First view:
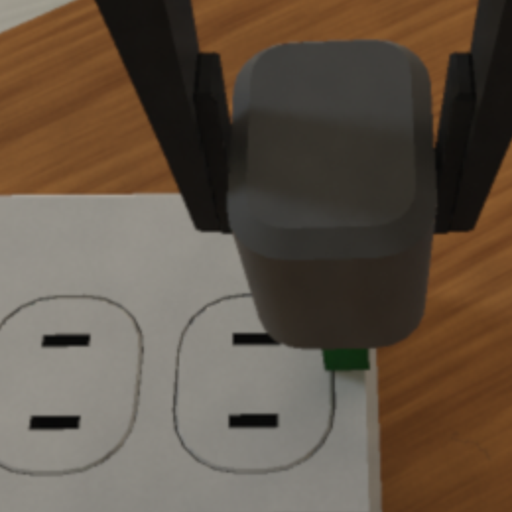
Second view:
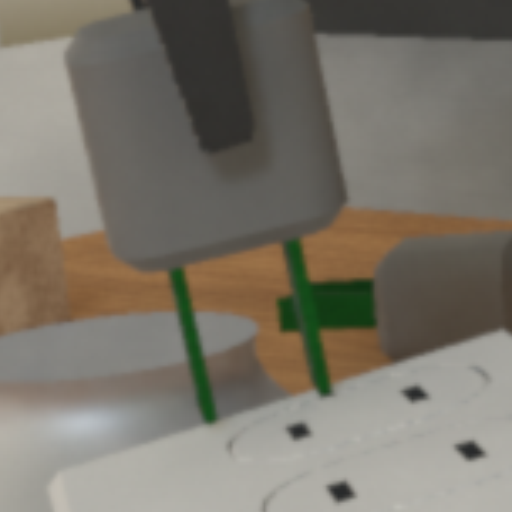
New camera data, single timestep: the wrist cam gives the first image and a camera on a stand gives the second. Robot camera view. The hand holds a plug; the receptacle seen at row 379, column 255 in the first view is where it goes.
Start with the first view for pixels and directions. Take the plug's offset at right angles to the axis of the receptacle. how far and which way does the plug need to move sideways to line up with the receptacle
14 mm left
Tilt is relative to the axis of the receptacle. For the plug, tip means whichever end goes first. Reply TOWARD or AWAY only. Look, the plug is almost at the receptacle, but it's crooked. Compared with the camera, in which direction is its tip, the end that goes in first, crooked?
AWAY
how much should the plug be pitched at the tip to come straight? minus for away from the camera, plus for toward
+4°
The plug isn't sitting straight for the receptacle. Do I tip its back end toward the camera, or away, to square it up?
Away
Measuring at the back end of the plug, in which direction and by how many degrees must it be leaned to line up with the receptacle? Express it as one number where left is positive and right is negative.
-3°
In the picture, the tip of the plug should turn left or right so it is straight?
left
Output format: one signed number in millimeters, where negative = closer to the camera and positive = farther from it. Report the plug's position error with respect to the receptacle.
7
